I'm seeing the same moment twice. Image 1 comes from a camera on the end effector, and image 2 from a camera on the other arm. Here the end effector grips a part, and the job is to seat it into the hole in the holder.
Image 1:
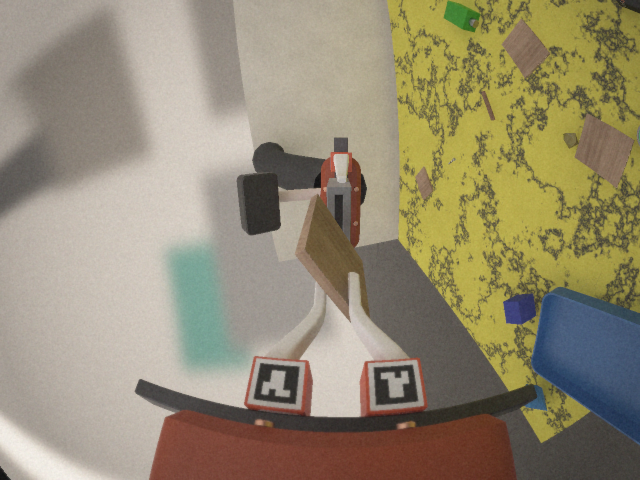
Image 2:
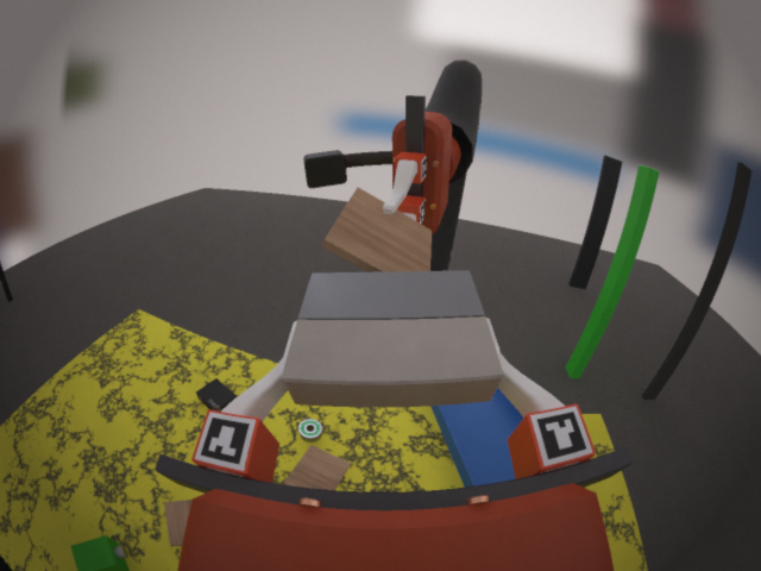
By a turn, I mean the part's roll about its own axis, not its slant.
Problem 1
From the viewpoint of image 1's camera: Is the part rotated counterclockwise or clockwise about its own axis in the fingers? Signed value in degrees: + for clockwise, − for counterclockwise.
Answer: -31.2
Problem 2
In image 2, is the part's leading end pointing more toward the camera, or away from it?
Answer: Toward
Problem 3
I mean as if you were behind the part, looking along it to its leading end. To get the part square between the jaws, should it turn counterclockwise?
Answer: No
